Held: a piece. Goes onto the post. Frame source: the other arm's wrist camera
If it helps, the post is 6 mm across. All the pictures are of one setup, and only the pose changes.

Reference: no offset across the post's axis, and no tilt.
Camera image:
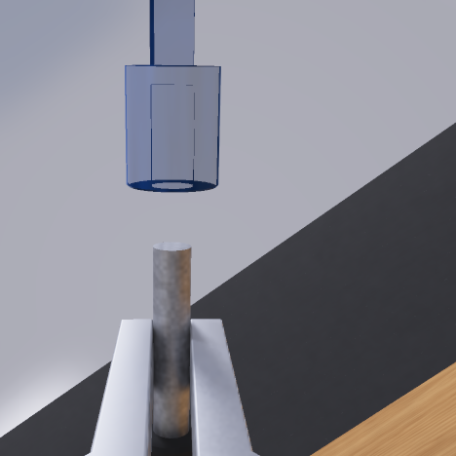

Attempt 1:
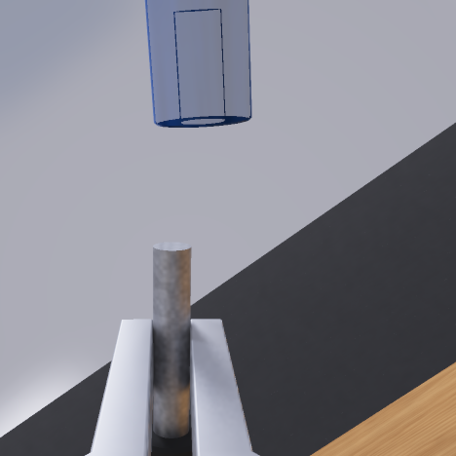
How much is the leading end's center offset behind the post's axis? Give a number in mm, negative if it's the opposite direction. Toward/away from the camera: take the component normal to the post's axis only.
-4.0
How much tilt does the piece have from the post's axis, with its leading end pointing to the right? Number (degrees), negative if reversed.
+4
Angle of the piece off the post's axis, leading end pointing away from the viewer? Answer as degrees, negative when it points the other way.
+3

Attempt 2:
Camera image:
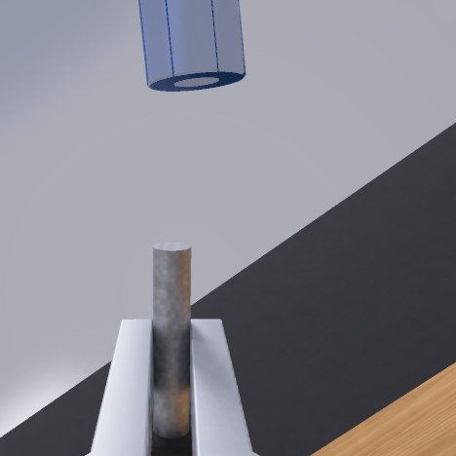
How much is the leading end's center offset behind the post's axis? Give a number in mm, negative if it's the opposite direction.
-3.6
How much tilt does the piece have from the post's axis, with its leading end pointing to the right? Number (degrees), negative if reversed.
+6
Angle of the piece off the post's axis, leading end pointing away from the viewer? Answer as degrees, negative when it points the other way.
-10

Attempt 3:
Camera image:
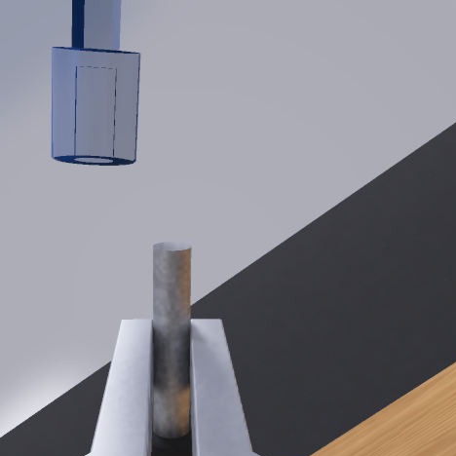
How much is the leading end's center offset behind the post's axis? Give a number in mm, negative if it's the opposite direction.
+12.2
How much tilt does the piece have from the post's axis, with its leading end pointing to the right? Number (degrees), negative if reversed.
-3

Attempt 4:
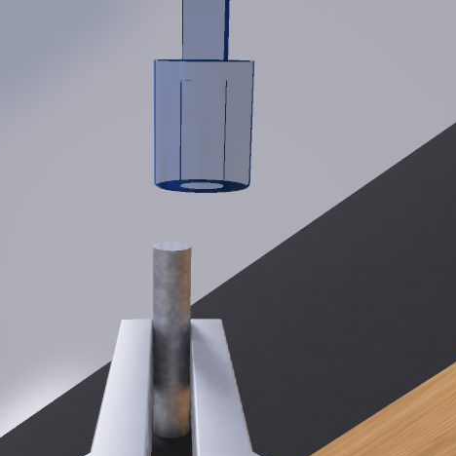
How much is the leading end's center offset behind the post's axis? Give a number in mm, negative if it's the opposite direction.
-4.3
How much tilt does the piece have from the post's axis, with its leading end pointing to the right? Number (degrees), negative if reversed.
0
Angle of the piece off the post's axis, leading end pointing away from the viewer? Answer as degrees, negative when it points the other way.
0
